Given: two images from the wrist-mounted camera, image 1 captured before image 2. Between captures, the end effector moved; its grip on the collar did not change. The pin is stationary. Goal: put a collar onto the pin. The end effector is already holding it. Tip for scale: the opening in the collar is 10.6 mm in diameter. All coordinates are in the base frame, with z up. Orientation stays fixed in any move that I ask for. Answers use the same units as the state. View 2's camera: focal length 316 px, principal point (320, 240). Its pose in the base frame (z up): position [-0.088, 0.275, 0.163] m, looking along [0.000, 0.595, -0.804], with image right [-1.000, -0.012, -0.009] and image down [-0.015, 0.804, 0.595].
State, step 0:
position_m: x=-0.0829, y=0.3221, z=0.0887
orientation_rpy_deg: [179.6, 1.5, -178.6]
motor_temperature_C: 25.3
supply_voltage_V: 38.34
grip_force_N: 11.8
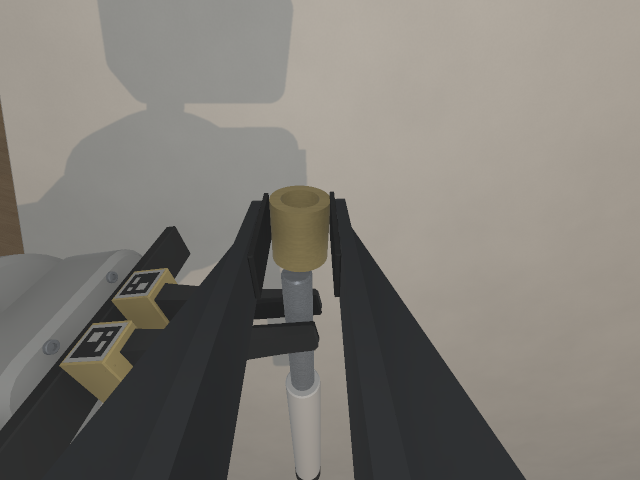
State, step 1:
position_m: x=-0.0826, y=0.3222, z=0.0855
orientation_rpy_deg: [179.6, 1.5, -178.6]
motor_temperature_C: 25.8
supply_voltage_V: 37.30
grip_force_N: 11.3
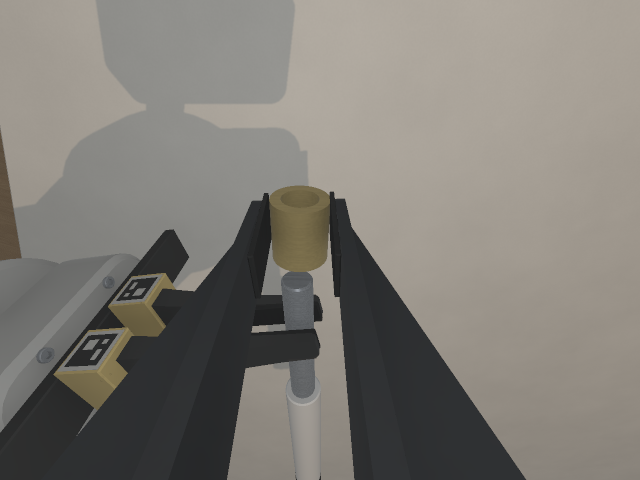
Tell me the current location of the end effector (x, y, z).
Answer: x=-0.0826, y=0.3222, z=0.0855
